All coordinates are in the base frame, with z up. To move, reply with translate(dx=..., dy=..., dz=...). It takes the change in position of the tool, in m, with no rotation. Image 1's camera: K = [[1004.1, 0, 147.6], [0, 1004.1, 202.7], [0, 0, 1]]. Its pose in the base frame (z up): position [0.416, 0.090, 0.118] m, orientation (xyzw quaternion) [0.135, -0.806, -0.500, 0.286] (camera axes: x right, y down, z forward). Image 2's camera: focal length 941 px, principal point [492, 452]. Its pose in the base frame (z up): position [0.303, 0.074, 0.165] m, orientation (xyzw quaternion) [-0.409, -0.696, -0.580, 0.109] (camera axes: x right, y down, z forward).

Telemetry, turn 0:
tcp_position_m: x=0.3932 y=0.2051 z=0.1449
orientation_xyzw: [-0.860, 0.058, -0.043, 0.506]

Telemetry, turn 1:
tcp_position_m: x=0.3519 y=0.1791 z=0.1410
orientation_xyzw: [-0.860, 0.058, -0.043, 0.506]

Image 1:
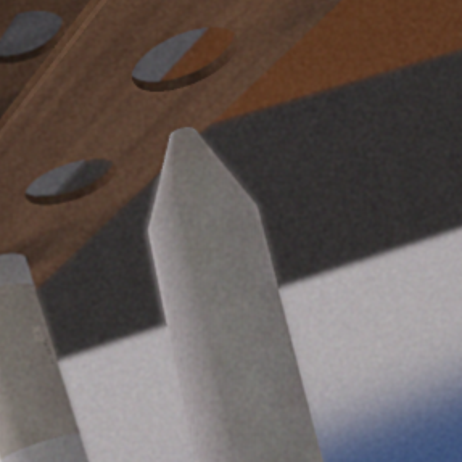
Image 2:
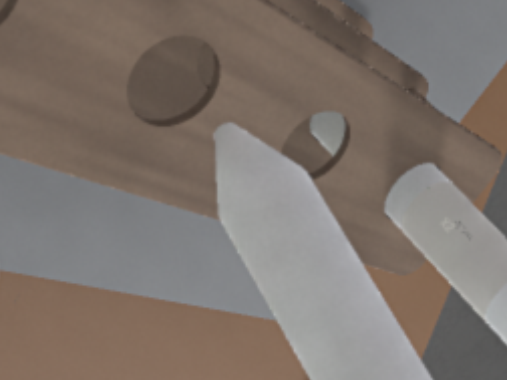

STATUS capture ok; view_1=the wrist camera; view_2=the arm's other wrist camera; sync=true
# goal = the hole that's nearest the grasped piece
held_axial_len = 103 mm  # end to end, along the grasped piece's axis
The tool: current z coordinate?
0.1410 m
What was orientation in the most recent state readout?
[-0.860, 0.058, -0.043, 0.506]
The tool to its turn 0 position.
translate(dx=0.0413, dy=0.0260, dz=0.0039)
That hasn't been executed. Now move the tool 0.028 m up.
translate(dx=0.0000, dy=0.0000, dz=0.0280)
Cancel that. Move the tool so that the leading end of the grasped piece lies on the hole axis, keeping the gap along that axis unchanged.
translate(dx=-0.0007, dy=-0.0045, dz=0.0000)
